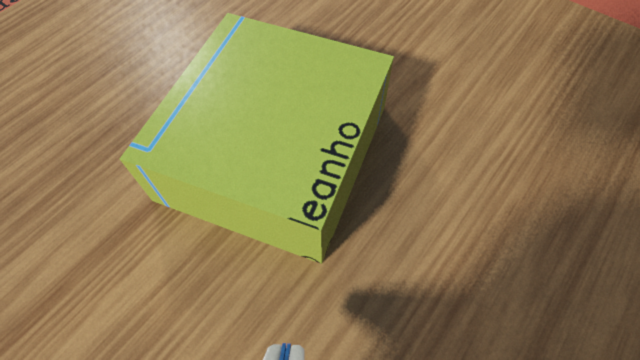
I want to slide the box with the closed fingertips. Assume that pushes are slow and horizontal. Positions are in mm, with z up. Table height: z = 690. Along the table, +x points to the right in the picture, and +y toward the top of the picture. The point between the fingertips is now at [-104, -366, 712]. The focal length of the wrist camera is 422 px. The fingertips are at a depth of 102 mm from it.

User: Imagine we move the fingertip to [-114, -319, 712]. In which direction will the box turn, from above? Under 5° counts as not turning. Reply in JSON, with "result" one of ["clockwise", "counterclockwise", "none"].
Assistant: {"result": "none"}

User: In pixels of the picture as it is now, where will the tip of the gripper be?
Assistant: [258, 184]
